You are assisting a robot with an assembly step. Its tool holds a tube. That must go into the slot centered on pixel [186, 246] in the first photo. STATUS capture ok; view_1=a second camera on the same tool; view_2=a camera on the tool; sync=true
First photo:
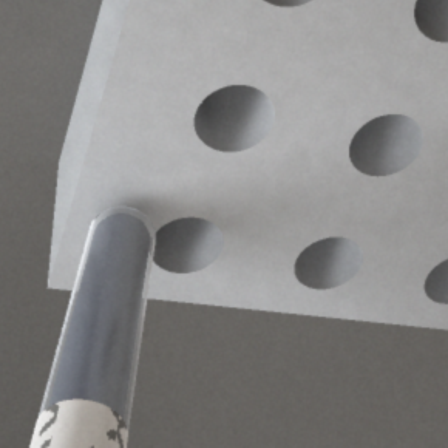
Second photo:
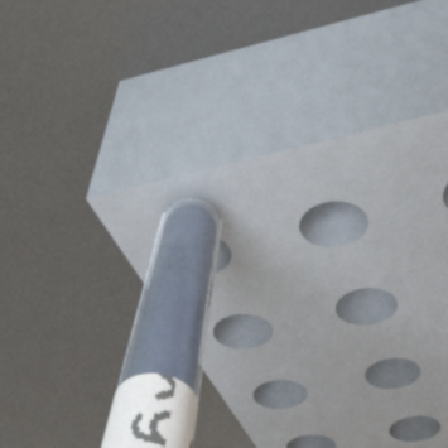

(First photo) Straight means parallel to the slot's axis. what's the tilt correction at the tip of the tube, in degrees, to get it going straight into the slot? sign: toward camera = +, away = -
+4°

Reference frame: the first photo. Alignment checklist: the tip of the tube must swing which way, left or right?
left

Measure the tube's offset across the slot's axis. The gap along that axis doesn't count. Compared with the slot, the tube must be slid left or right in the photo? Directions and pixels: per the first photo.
Right

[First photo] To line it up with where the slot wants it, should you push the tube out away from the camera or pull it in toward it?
Push out

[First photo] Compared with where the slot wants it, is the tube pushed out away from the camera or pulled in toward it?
Pulled in
